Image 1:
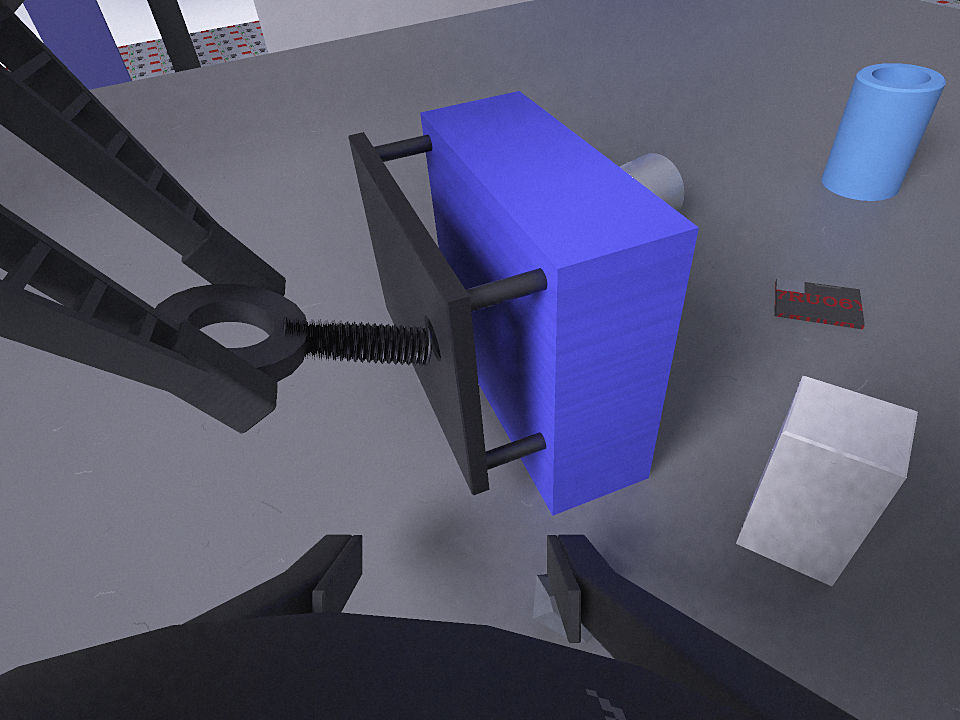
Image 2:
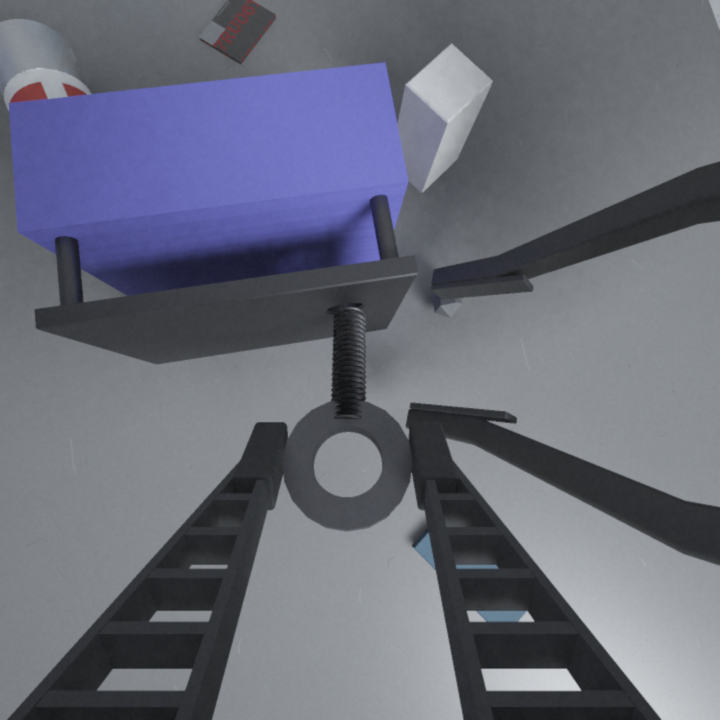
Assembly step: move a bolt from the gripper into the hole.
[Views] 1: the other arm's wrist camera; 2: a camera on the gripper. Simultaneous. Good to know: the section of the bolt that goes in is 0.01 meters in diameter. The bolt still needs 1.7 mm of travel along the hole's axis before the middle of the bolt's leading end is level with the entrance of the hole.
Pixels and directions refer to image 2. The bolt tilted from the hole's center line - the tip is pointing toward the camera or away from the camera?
Away
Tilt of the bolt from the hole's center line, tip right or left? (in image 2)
Right
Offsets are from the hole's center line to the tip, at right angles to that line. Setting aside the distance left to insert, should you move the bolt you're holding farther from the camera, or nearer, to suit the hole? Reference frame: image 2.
Nearer
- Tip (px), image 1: (427,346)
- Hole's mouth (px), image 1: (432,338)
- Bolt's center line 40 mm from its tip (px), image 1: (255,335)
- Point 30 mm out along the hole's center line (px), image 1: (312,375)
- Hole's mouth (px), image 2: (345,308)
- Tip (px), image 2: (349,314)
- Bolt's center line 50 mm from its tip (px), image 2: (347,482)
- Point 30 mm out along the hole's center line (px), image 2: (361,407)
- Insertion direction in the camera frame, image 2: [-0.16, -0.98, 0.12]
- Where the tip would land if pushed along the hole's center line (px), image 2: (348,309)
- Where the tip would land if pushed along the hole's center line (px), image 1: (434,344)
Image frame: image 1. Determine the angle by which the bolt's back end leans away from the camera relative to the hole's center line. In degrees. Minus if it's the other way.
-5
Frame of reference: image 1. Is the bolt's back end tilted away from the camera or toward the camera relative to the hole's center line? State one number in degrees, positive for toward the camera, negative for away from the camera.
5
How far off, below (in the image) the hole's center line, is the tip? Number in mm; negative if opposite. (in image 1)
1.5
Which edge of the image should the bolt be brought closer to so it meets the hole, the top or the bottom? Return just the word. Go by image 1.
top
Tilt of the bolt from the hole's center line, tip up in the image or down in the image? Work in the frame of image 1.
Down
